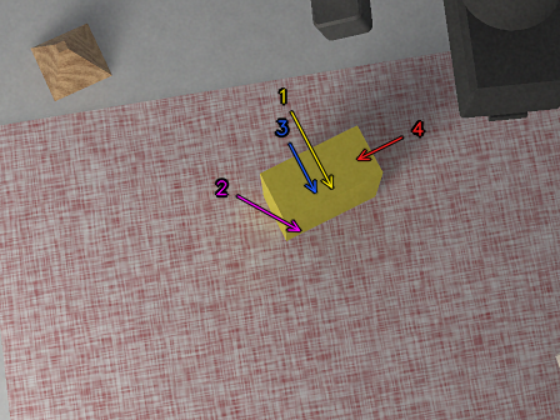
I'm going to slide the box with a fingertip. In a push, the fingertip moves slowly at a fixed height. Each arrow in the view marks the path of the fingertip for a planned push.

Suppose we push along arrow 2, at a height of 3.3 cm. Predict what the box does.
It slides, and turns counterclockwise by about 25° (seen from above).
